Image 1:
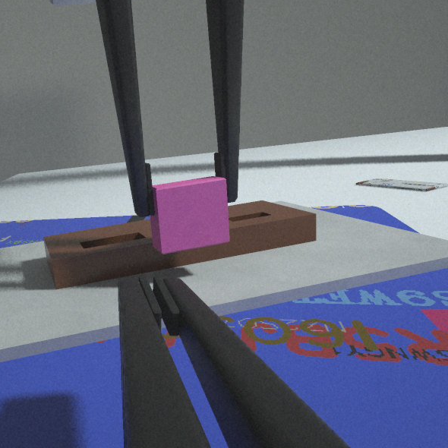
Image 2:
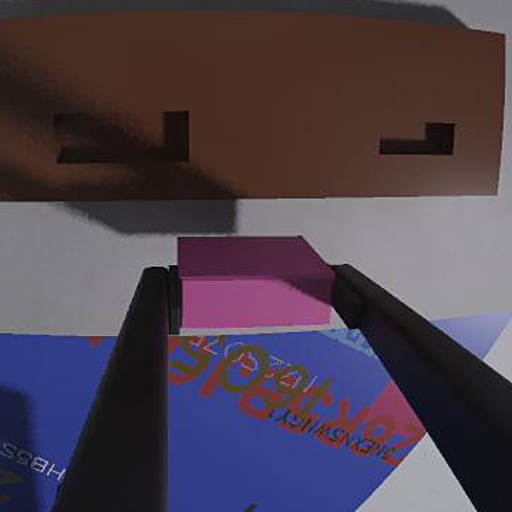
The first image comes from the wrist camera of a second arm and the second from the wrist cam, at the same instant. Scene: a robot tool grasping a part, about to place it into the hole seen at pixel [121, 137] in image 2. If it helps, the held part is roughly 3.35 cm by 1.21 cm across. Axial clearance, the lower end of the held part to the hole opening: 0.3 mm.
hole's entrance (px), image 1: (112, 240)
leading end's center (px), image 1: (190, 245)
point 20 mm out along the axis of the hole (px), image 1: (108, 204)
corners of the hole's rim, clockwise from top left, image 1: (79, 242), (138, 232), (146, 237), (83, 248)
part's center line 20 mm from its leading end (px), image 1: (187, 204)
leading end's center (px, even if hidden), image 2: (239, 257)
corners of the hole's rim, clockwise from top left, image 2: (53, 114), (188, 110), (189, 161), (56, 164)
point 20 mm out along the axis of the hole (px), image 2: (112, 147)
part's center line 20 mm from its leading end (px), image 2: (250, 284)
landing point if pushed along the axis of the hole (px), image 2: (239, 256)
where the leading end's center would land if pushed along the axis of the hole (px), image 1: (190, 246)
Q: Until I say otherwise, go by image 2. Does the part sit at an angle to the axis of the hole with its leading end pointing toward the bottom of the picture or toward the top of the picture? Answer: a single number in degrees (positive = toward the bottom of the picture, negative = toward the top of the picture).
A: +1
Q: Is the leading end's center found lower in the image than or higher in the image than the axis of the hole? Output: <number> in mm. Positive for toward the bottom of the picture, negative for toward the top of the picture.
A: +32.0
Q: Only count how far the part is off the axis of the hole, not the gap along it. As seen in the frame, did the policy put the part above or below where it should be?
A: Below
